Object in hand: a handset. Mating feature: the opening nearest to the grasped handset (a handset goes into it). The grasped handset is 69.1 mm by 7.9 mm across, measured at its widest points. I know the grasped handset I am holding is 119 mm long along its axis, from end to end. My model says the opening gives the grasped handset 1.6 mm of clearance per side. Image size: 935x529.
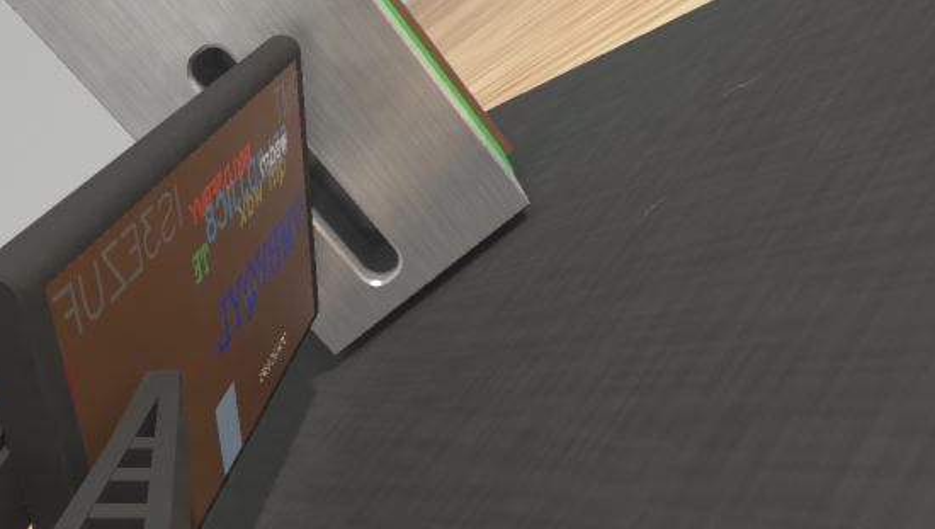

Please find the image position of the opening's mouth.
[299, 171]

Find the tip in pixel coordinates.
[294, 188]

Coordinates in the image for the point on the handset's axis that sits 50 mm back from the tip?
[223, 281]

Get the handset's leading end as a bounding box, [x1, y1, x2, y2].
[270, 39, 316, 313]

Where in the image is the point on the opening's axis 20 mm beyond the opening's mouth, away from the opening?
[293, 189]

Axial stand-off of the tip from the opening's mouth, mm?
Hard to tell from nearly end-on: roughly 12 to 38 mm. A look from the side would settle it.

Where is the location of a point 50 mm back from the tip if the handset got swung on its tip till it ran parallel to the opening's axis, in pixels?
[273, 249]

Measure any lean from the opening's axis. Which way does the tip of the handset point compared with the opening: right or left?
Right

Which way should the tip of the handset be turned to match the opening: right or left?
Left

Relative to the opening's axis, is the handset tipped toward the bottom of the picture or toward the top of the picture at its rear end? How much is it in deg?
down, 8°

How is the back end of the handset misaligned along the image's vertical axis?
Tilted down

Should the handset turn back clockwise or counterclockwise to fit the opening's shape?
counterclockwise

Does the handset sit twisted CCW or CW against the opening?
It sits twisted 39° CW.

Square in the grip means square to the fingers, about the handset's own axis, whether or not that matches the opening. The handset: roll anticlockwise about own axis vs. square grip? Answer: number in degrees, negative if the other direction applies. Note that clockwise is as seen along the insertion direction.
1

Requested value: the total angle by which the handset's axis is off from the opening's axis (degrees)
14°
